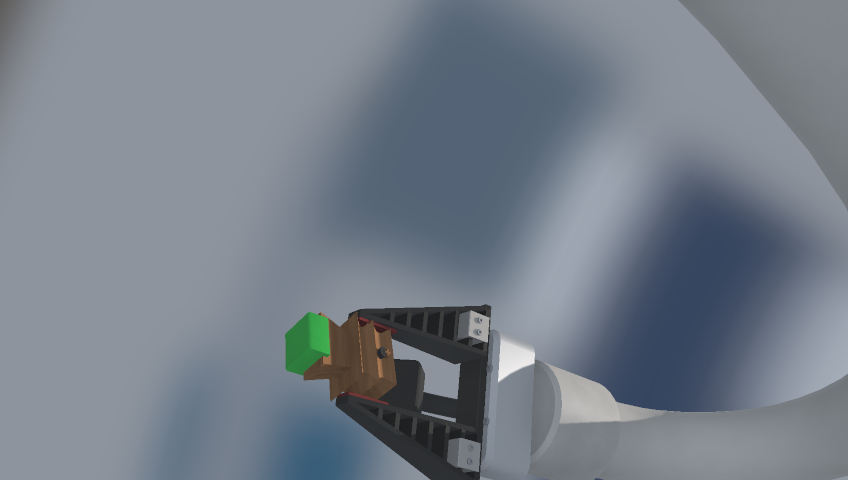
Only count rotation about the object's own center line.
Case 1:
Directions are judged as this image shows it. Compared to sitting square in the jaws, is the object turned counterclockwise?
Yes
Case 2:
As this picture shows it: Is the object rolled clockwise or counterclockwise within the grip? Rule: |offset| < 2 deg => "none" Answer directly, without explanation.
Counterclockwise
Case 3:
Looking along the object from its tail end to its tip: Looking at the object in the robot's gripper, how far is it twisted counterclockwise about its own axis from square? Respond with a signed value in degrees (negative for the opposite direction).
-19.8
